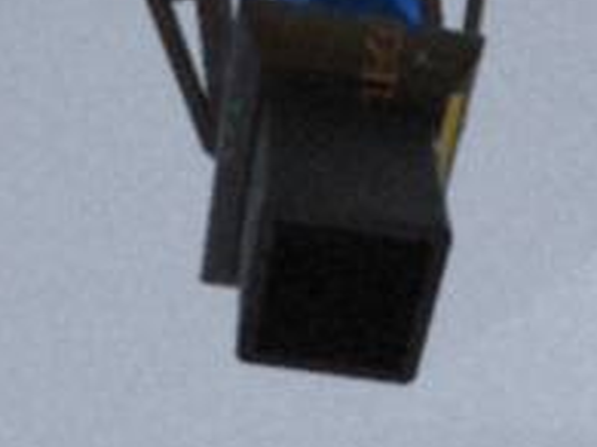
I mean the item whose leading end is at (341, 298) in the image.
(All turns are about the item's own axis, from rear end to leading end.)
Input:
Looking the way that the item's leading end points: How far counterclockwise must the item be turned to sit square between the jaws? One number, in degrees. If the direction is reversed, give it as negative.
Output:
-19.0

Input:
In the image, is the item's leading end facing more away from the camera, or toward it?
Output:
toward

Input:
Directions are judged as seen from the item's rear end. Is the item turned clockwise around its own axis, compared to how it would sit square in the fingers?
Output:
no

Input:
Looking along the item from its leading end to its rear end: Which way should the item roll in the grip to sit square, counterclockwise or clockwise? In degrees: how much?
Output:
counterclockwise, 19.0°

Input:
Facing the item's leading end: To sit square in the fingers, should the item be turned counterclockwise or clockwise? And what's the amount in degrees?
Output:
counterclockwise, 19.0°
